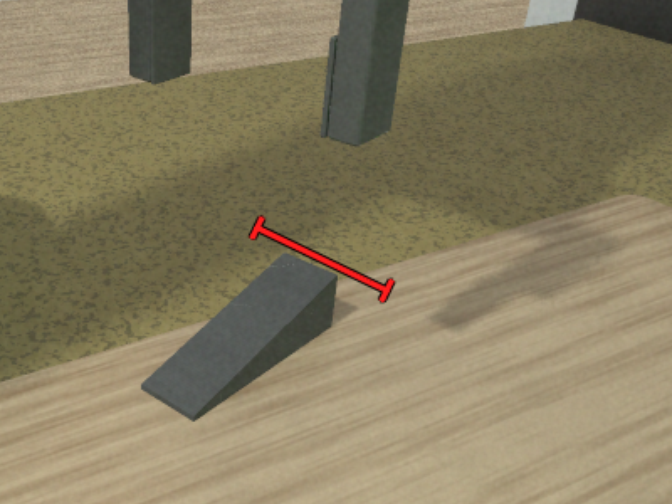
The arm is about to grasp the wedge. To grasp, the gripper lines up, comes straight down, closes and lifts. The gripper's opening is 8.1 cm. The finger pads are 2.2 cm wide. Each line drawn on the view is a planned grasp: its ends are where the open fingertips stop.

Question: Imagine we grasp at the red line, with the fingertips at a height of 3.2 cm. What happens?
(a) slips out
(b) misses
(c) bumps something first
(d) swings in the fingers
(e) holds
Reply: b
